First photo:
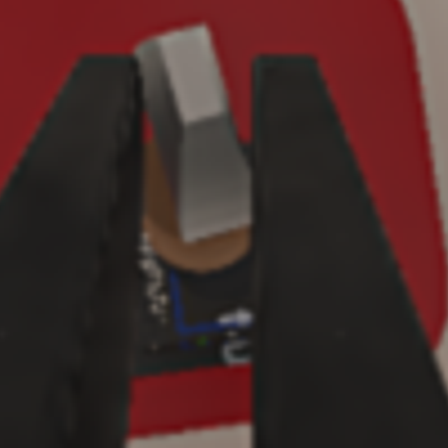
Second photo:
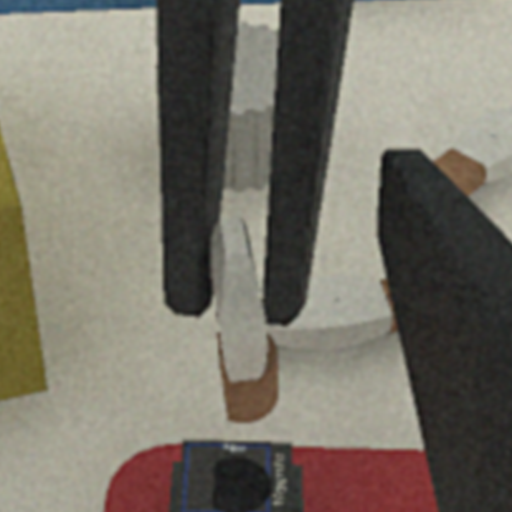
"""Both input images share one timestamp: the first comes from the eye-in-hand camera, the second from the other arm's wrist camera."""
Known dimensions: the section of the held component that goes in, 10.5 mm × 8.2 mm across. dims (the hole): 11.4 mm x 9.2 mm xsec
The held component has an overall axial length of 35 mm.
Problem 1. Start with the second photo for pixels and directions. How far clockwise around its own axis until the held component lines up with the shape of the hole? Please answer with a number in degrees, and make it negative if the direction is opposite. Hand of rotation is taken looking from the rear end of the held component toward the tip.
+9
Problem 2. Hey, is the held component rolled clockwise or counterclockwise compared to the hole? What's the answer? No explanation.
Counterclockwise
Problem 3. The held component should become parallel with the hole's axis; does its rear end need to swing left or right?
Right
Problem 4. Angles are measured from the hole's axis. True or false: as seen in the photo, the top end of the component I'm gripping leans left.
True
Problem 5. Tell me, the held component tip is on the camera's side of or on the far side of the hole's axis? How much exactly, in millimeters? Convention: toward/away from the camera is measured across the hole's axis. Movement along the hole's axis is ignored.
0.2 mm to the far side
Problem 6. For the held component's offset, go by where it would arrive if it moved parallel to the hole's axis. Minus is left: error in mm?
1.3 mm
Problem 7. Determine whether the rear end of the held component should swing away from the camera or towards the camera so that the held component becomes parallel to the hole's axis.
Away
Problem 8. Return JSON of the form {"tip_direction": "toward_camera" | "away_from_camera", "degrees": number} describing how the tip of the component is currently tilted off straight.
{"tip_direction": "away_from_camera", "degrees": 6}
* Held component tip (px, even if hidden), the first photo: (201, 212)
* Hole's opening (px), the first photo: (223, 241)
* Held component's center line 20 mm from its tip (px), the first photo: (195, 142)
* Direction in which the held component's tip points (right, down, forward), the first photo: [0.00, 0.30, 0.95]
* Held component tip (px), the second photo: (243, 395)
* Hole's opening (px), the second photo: (235, 485)
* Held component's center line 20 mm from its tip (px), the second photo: (238, 310)
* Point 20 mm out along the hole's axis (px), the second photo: (235, 400)
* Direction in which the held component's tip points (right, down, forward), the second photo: [0.07, 0.69, 0.72]
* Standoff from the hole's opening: 20.9 mm
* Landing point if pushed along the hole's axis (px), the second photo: (243, 484)
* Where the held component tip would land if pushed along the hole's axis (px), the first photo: (210, 246)
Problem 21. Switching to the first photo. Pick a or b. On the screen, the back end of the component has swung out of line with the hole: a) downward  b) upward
b
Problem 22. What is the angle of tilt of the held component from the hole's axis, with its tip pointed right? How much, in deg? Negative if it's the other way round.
-1
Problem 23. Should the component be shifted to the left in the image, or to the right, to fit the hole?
It should be shifted to the right.
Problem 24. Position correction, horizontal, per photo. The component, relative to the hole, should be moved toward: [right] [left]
Right
